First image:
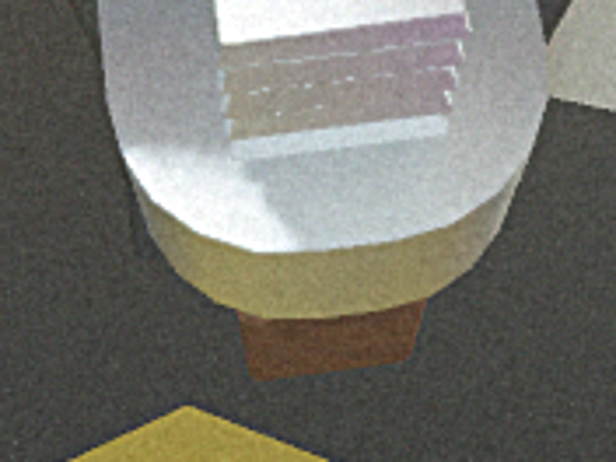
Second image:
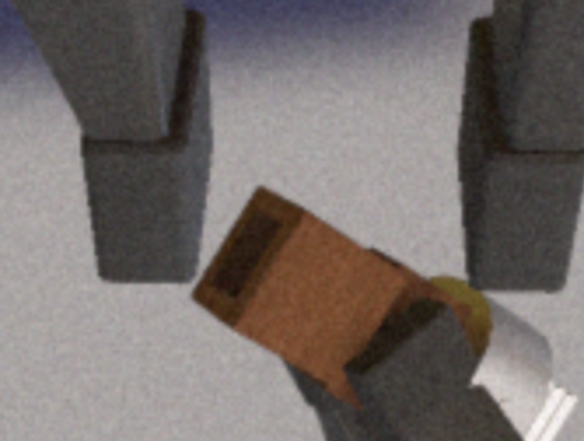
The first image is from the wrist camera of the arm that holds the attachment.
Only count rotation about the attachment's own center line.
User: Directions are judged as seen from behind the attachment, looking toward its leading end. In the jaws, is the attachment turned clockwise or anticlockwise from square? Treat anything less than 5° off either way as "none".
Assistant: anticlockwise
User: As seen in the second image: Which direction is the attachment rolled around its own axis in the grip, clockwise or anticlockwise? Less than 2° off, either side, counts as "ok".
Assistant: clockwise
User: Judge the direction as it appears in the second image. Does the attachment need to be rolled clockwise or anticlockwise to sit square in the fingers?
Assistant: anticlockwise
